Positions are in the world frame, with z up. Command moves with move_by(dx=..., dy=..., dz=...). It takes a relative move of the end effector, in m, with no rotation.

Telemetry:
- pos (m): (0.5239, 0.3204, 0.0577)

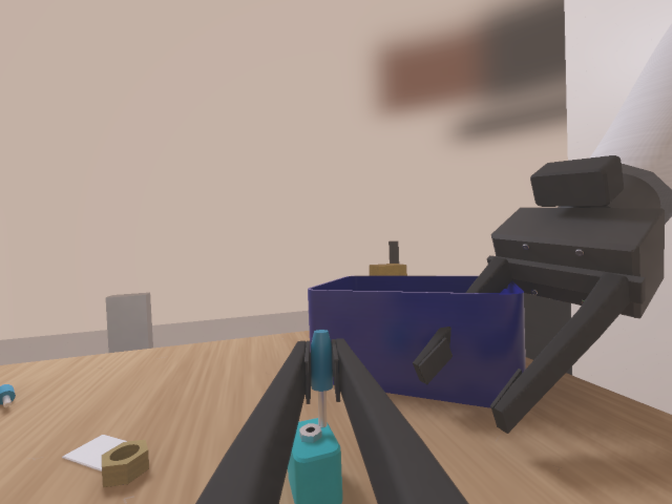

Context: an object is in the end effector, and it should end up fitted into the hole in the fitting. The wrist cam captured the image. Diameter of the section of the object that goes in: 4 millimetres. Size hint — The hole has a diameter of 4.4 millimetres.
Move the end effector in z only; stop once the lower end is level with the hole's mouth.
move_by(dx=0.0000, dy=0.0000, dz=-0.0002)
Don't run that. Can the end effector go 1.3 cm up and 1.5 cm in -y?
move_by(dx=0.0000, dy=-0.0150, dz=0.0130)
